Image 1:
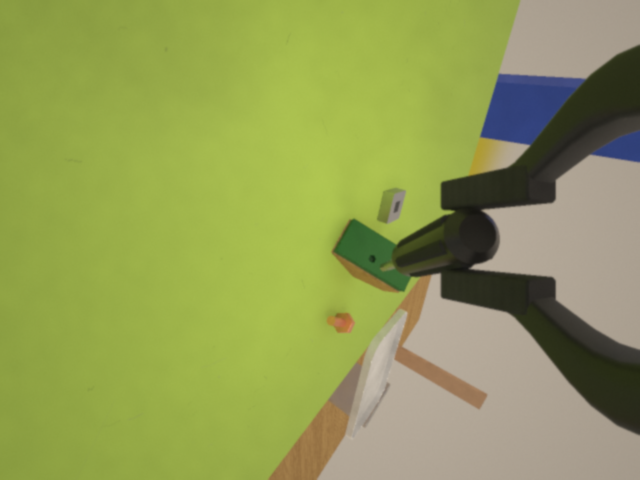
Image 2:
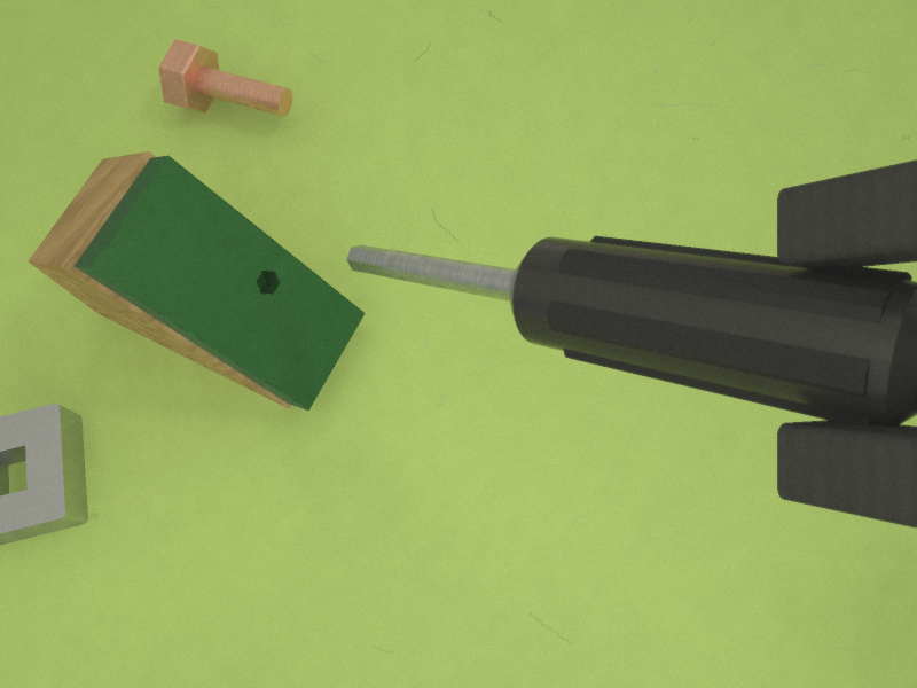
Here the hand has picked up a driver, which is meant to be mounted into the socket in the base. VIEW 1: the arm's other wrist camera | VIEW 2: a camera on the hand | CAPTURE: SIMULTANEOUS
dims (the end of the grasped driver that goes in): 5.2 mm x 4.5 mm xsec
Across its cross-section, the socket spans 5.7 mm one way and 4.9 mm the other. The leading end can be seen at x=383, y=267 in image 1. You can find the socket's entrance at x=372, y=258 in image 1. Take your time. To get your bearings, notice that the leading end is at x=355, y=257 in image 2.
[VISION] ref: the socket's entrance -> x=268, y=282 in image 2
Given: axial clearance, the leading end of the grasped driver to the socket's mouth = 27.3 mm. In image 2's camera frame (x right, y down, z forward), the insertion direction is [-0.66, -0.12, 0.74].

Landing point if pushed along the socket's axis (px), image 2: x=284, y=252
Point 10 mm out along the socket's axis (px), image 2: x=292, y=285
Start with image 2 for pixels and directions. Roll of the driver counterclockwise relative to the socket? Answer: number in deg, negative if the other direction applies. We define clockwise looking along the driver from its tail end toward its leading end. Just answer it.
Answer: 13.6
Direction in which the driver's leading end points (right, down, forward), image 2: [-0.74, -0.19, 0.64]
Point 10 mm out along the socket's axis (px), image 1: x=377, y=258
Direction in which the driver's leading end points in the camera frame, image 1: [-0.06, 0.19, 0.98]
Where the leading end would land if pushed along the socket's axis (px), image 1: x=367, y=268
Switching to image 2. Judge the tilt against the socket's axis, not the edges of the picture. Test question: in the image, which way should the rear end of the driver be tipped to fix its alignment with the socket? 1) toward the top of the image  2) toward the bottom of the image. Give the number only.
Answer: 1
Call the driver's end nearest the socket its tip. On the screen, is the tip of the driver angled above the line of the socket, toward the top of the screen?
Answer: Yes
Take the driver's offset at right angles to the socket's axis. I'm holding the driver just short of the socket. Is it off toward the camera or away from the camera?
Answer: It's off away from the camera.
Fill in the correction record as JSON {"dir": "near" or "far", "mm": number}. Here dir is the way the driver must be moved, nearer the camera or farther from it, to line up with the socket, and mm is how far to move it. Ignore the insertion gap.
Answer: {"dir": "near", "mm": 3.4}
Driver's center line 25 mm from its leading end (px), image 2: x=451, y=274
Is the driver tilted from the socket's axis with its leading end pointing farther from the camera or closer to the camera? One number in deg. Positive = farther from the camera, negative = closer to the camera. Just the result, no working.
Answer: -7.4
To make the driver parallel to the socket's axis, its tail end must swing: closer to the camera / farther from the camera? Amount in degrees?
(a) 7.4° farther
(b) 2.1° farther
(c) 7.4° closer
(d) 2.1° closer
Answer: c
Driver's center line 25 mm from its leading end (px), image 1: x=396, y=262
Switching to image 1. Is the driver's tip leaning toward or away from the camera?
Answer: It's leaning away from the camera.
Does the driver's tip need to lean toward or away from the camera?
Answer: It needs to lean toward the camera.
